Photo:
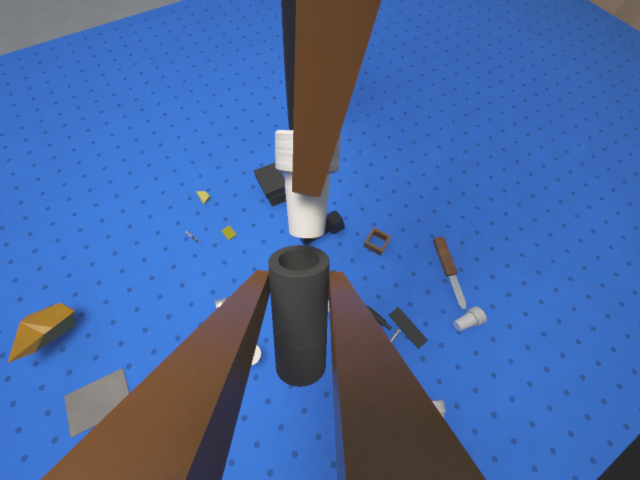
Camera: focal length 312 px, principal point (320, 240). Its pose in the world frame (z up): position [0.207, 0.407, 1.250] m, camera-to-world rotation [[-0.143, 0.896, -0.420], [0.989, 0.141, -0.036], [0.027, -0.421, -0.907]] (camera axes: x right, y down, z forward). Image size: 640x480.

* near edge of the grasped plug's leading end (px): (307, 238)
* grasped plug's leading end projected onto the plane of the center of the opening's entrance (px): (306, 261)

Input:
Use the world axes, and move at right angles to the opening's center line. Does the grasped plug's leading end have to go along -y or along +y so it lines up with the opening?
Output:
-y
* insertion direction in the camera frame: [-0.02, 0.89, 0.46]

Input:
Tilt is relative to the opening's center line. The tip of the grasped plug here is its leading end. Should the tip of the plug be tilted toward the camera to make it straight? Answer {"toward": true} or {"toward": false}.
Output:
{"toward": false}
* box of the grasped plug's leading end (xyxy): [289, 227, 324, 238]

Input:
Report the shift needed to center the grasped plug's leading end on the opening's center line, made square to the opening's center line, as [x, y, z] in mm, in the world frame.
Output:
[-1.2, -3.7, -1.4]

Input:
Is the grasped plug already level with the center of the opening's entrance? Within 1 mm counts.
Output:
no
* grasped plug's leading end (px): (306, 232)
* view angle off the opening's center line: 59 degrees
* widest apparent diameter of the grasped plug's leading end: 35 px
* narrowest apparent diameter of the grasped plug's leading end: 11 px

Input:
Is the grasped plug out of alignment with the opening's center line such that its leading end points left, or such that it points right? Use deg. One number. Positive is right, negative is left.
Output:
-1

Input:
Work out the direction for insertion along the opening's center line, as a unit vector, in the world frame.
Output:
[0.60, 0.09, -0.79]

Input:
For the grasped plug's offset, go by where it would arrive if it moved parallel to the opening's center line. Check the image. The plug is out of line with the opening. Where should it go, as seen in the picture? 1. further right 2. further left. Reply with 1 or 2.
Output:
2

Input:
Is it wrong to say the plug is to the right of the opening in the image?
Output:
No

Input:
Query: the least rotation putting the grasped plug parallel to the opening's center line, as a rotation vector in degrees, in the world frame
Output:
[-1, 8, 0]
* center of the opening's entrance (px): (299, 259)
